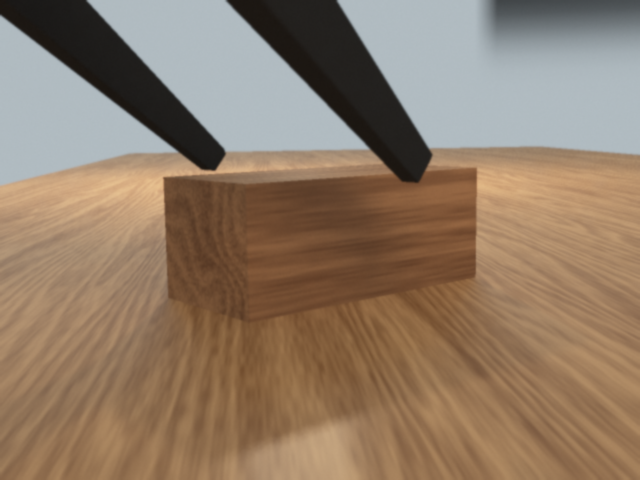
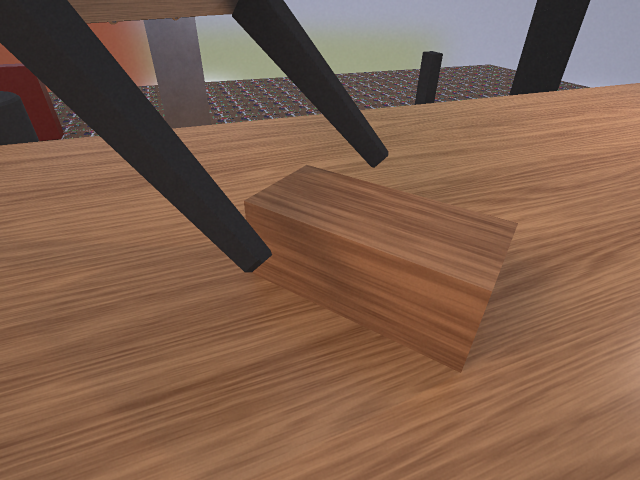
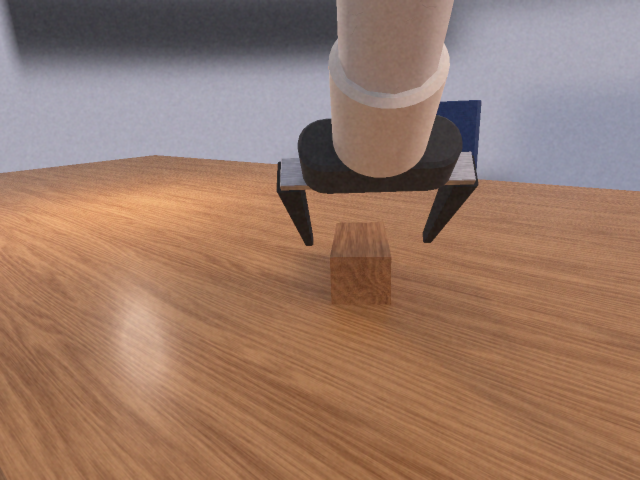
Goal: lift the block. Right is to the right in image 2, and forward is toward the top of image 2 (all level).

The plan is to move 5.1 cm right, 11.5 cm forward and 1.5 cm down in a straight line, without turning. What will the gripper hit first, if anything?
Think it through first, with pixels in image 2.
Path of the gripper's tip: [335, 201] to [398, 144]
Height above the table: 4.7 cm to 3.2 cm
After 3.3 cm, a finger hits the block at [307, 223].
Answer: The block
